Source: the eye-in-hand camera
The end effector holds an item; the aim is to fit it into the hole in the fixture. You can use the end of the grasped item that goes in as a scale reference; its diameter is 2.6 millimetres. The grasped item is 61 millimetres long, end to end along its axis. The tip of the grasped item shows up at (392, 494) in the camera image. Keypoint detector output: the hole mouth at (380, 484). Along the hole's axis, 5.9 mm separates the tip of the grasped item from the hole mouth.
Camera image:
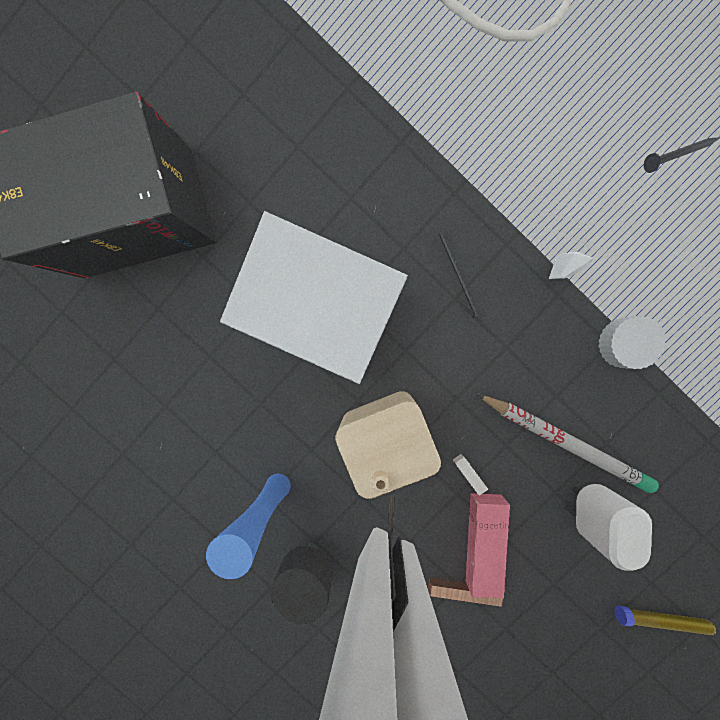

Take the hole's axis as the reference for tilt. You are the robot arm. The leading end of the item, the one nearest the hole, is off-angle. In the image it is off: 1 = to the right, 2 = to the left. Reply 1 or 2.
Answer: 1
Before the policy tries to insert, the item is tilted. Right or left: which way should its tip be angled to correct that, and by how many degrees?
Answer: Left, 5 degrees
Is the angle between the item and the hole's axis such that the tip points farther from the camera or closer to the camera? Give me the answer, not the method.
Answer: farther
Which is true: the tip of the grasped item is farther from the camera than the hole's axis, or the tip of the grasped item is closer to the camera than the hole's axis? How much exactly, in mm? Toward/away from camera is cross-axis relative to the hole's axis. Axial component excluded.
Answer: 3.1 mm farther
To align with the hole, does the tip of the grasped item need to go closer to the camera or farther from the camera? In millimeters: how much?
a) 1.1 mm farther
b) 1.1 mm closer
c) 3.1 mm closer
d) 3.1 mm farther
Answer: c
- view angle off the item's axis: 24°
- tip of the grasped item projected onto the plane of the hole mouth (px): (392, 489)
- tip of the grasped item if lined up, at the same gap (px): (381, 489)
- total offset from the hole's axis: 6.6 mm
